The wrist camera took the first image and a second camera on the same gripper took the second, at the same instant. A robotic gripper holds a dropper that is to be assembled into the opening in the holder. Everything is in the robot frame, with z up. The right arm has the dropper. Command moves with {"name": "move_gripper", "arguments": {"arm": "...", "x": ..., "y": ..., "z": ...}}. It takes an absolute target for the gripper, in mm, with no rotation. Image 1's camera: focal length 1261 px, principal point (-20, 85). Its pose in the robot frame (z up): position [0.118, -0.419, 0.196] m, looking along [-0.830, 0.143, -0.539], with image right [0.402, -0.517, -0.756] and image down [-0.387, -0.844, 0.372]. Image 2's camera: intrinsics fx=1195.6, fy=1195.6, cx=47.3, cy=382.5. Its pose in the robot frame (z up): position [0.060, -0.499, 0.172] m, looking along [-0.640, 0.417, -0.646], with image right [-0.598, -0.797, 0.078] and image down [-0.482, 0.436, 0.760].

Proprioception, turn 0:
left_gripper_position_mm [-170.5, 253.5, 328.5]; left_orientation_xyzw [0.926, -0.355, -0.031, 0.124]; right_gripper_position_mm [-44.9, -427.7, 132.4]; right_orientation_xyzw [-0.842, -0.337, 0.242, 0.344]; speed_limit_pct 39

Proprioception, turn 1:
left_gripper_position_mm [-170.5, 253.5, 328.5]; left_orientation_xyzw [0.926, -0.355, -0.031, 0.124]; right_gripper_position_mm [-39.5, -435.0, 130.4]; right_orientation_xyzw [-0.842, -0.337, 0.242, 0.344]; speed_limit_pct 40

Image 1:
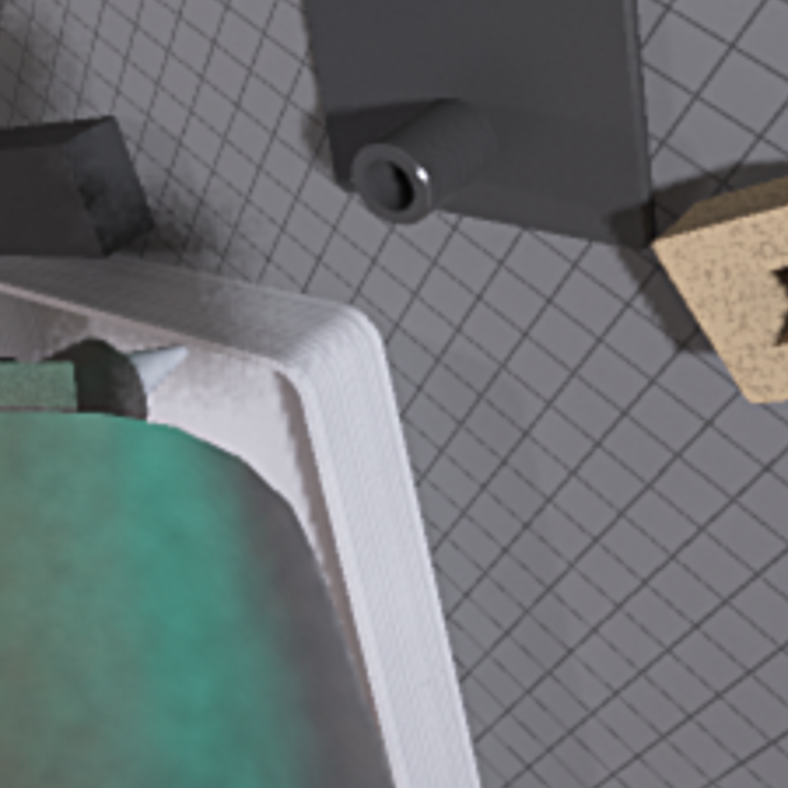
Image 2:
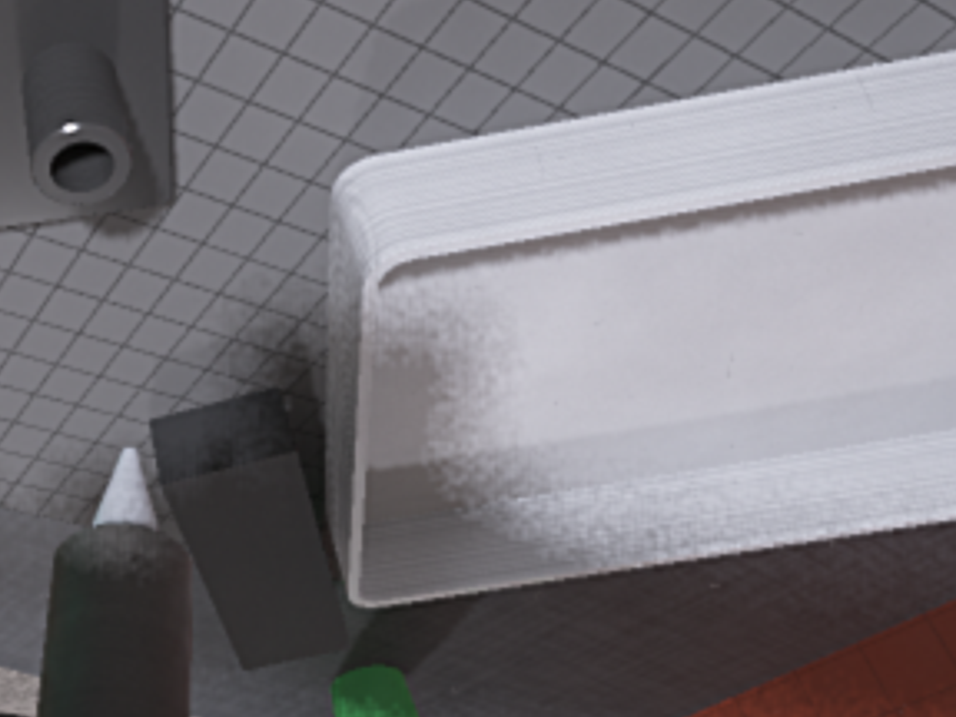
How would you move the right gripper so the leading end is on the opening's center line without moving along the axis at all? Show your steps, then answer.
Now at [-39.5, -435.0, 130.4]
Move by [-2.0, 1.8, 0.0]
x: -39.5 - 2.0 = -41.5
y: -435.0 + 1.8 = -433.2
z: 130.4 + 0.0 = 130.4
Answer: {"name": "move_gripper", "arguments": {"arm": "right", "x": -41.5, "y": -433.2, "z": 130.4}}

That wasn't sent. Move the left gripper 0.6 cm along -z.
{"name": "move_gripper", "arguments": {"arm": "left", "x": -170.5, "y": 253.5, "z": 322.5}}

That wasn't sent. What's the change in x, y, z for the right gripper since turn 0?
[5.4, -7.3, -2.0]
